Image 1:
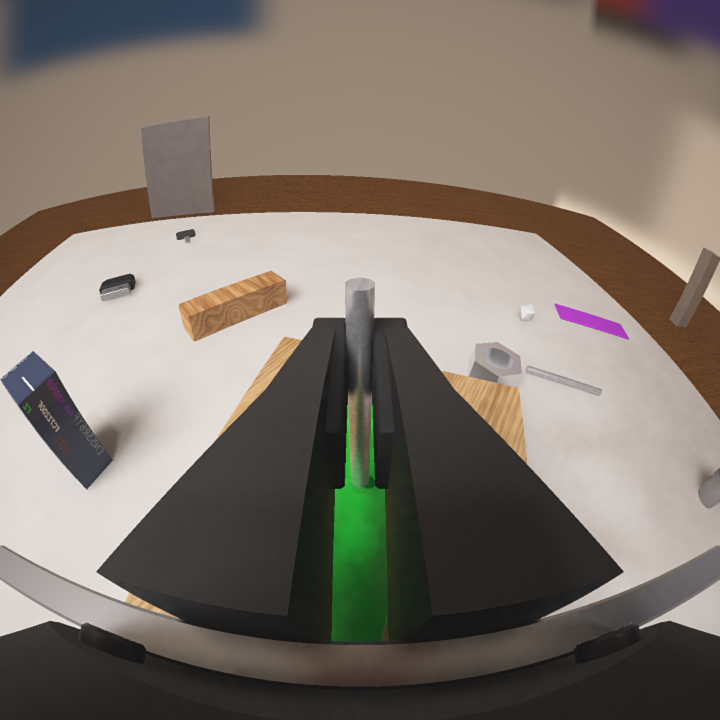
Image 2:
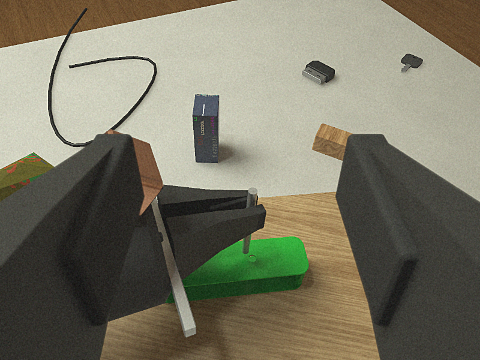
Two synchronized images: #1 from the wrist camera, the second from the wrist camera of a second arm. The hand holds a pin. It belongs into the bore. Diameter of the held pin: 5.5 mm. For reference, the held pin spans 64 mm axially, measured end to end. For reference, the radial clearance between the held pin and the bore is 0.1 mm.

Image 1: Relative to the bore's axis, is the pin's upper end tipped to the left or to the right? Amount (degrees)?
4.9 deg left

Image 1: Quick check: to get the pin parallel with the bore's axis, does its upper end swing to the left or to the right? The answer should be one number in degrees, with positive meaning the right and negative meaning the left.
+4.9

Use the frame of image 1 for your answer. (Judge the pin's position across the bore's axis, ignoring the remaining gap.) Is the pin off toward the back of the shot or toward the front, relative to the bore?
Toward the front

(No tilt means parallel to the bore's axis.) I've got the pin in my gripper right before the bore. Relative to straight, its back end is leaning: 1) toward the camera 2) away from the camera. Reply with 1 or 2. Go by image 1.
2

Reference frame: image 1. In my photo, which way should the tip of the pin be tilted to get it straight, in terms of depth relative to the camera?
Away from the camera
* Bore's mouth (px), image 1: [368, 481]
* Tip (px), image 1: [360, 480]
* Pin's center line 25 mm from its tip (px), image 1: [360, 426]
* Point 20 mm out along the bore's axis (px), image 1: [374, 447]
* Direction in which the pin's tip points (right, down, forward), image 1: [0.00, 0.79, 0.62]
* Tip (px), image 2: [245, 250]
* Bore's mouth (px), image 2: [252, 258]
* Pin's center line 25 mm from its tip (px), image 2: [248, 229]
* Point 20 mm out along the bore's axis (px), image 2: [254, 245]
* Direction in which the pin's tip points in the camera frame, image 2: [-0.06, 0.69, 0.72]
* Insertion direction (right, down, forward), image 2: [-0.05, 0.62, 0.78]
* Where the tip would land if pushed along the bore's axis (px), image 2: [244, 256]
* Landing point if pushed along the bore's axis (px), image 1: [357, 493]
